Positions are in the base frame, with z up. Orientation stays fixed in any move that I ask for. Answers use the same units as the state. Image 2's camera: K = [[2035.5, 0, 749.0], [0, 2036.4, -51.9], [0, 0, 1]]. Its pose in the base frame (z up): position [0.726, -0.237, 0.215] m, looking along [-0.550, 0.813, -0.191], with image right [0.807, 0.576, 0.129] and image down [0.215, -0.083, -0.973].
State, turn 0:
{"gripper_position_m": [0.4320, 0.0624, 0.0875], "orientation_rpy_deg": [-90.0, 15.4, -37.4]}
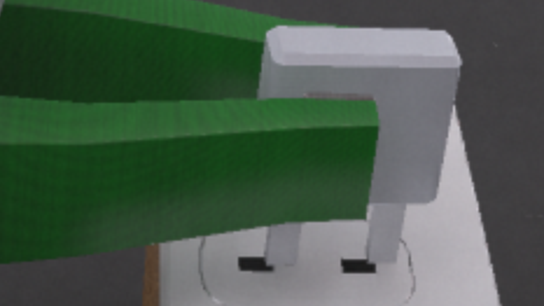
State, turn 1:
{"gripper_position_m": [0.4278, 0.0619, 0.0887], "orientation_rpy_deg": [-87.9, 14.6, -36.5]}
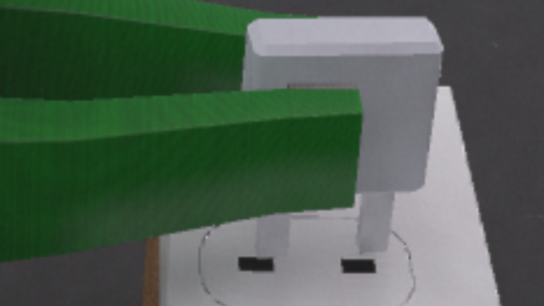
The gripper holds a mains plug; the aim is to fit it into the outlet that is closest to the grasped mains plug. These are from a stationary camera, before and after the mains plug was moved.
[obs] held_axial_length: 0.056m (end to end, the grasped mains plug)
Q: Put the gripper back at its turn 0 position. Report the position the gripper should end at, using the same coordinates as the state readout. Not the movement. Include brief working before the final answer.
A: Now at [0.4278, 0.0619, 0.0887]
Move by [0.0042, 0.0005, -0.0012]
x: 0.4278 + 0.0042 = 0.4320
y: 0.0619 + 0.0005 = 0.0624
z: 0.0887 - 0.0012 = 0.0875
=> [0.4320, 0.0624, 0.0875]
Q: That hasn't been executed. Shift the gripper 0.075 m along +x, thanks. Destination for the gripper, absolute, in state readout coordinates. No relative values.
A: [0.5028, 0.0619, 0.0887]
